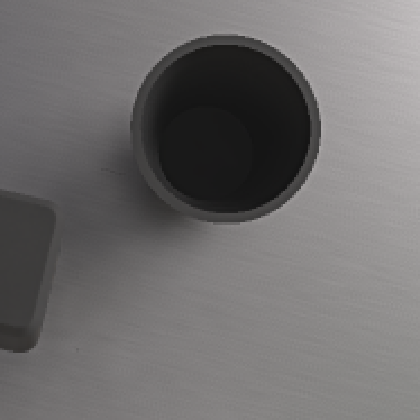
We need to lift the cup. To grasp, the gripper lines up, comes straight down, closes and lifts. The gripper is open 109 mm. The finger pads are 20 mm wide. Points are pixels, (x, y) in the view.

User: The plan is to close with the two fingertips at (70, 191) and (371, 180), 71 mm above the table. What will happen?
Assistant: It's held firmly, and lifts cleanly.
